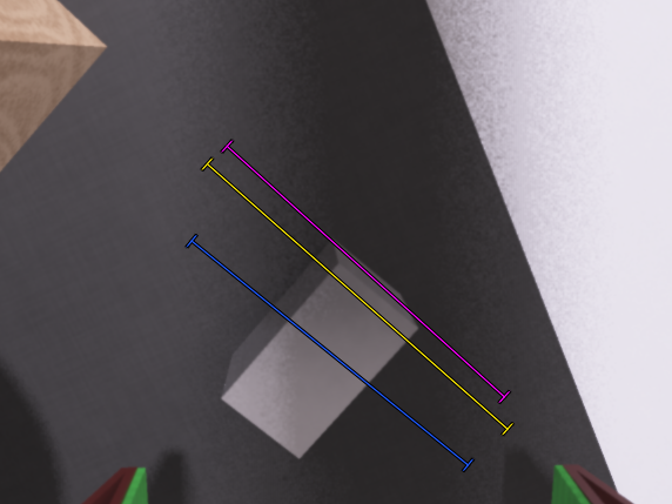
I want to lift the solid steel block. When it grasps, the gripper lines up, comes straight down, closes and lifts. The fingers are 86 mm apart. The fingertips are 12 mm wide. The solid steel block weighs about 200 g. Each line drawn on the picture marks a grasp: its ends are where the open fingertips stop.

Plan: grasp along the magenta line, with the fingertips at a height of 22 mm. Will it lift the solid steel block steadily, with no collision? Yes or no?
Yes
